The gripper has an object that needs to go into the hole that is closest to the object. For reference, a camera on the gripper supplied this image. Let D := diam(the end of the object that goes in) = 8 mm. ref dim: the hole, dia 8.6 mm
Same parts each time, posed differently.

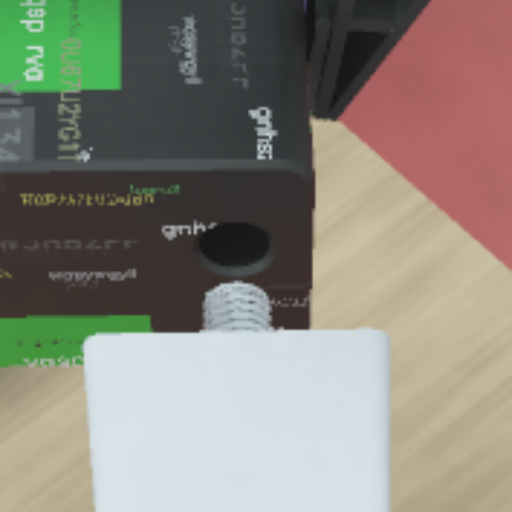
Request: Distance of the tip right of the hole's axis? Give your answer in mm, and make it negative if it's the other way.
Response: 0.0

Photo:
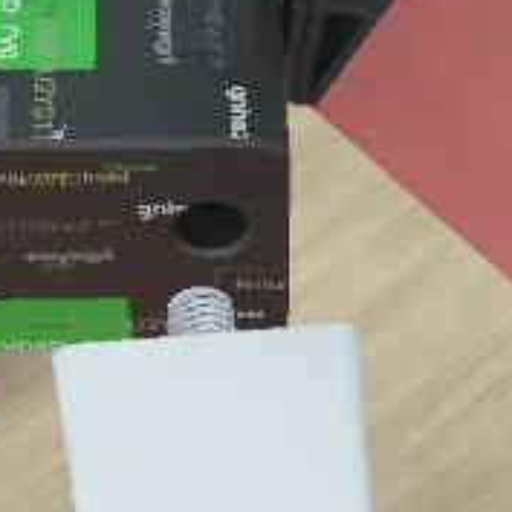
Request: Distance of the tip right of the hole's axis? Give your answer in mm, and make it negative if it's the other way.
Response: -1.6

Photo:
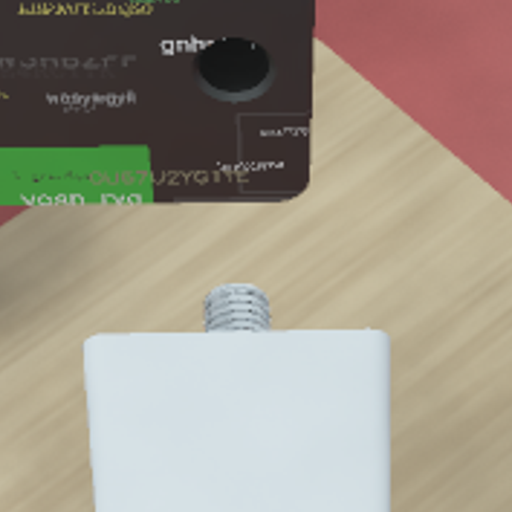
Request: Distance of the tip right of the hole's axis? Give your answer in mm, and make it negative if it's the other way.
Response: -0.7

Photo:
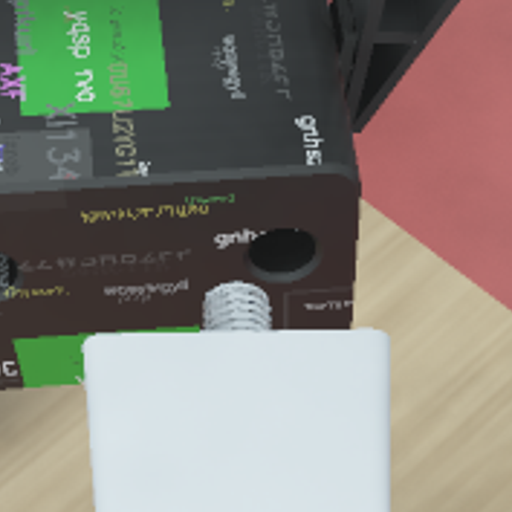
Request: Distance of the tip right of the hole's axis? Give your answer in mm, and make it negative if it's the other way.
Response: -6.4

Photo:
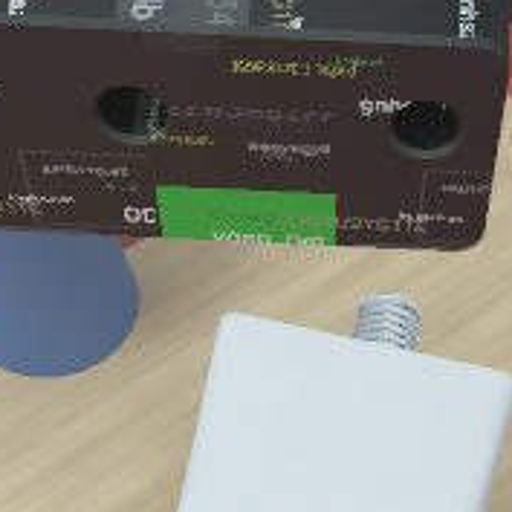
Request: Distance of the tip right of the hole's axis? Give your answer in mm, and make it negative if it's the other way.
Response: -3.7

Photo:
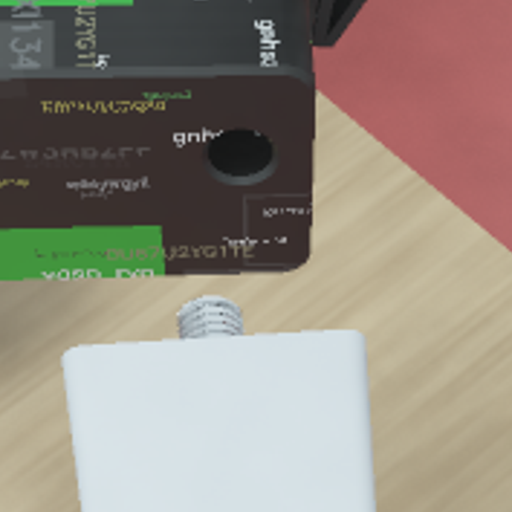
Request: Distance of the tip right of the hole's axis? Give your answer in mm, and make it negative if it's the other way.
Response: -4.9

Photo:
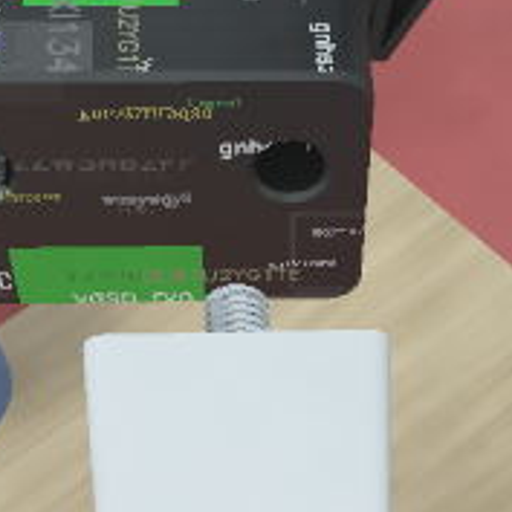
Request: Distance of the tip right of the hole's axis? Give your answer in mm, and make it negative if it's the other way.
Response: -7.3

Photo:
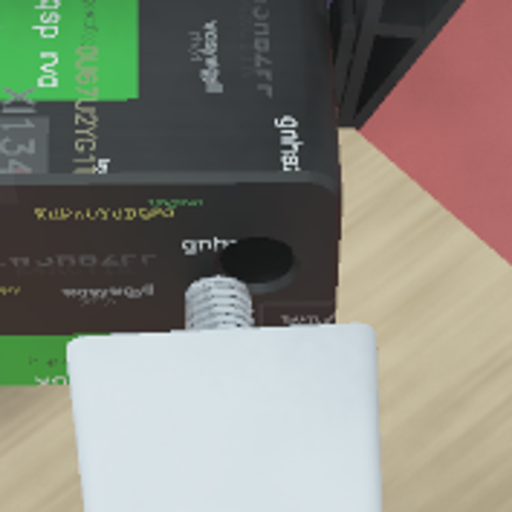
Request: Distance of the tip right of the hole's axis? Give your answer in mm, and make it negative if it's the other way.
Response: -4.8
